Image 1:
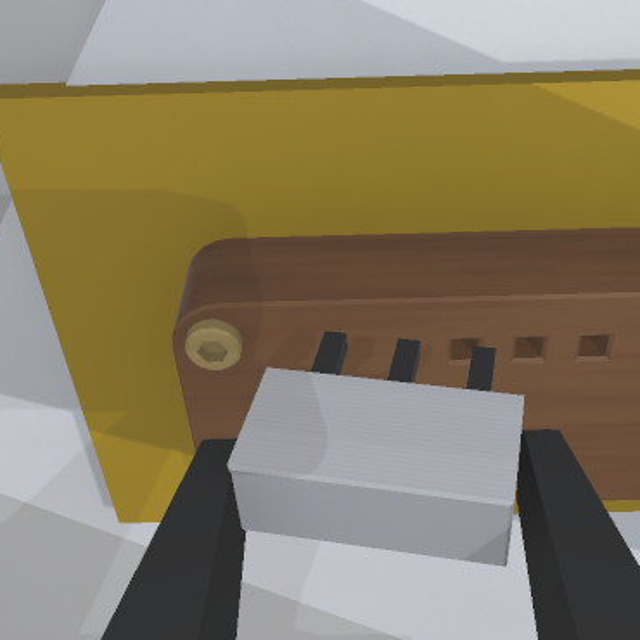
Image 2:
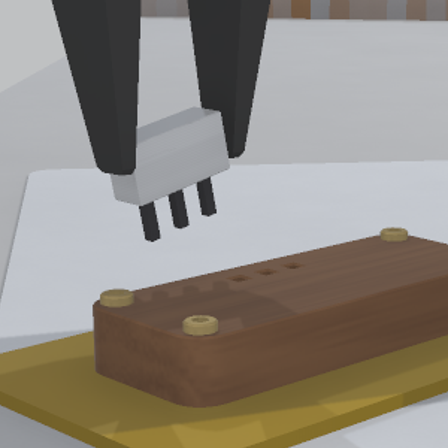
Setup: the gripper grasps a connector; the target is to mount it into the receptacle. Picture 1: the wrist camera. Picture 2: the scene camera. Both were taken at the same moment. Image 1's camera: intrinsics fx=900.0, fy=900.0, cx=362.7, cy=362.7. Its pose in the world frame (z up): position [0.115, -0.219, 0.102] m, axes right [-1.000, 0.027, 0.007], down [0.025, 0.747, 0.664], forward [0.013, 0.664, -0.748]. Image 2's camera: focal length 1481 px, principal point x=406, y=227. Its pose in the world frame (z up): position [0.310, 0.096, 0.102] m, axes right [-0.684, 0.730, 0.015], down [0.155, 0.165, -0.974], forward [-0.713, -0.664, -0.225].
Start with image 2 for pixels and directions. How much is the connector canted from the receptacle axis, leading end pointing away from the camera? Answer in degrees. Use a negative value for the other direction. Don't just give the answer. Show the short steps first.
Leading end at x=181, y=226
20 mm back along its center line: x=165, y=140
If it were straight, that would be at x=179, y=136
The difference has a component of 2.1 px closer to the camera
At about 0.79 px/mm, that's 2.1 / 0.79 = 2.7 mm
Its rear end leans asin(2.7 / 20) = 8° that way, so its leading end points farther from the camera
=> 8
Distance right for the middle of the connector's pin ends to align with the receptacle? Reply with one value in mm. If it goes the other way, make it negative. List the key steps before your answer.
Leading end at x=181, y=226, receptacle at x=266, y=271
Gap along the axis ≈ 11.2 mm
Pushed straight in, it lands at x=182, y=275
Its miss has a component of 84.0 px left
Scale that way ≈ 4.52 px/mm
Offset = 84.0 / 4.52 = 18.6 mm
=> 18.6
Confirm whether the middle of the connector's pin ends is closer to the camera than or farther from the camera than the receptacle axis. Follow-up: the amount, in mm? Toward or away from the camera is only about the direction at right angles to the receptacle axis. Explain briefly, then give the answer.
Image 2: leading end at x=181, y=226, receptacle at x=266, y=271
Image 1: leading end at x=409, y=347, receptacle at x=529, y=349
Let g be the gap along the axis, d the offset away from image 2's camera, and s the offset to the right in image 2
s ≈ -18.6 mm
In image 2 it looks 10.2 mm out along the axis: 0.97 g + 0.25 d + 0.01 s = 10.2
In image 1 it looks -12.3 mm across the axis (right is positive): 0.81 d + 0.58 s = -12.3
Solving: g = 11.2 mm, d = -1.9 mm
=> 1.9 mm closer
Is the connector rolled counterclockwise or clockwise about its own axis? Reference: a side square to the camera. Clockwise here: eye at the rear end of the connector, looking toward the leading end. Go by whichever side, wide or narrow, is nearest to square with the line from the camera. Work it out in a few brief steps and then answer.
Across its leading end, its midline runs from x=148, y=241 to x=213, y=212
Square to the camera, that would run from x=139, y=234 to x=223, y=218
So it's rolled about 36° counterclockwise
=> counterclockwise
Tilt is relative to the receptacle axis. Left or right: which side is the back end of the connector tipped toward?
Left
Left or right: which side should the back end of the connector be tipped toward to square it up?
Right
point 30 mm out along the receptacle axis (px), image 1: x=573, y=547
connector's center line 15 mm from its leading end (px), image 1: x=384, y=450
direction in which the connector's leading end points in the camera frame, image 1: [0.19, -0.66, 0.73]
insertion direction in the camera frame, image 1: [-0.01, -0.66, 0.75]
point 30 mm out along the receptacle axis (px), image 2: x=265, y=139
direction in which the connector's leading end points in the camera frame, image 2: [0.12, 0.92, 0.37]
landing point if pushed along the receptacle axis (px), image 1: x=404, y=285
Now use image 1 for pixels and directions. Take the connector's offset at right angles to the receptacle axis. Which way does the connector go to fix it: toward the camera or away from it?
Away from the camera, 12.9 mm.
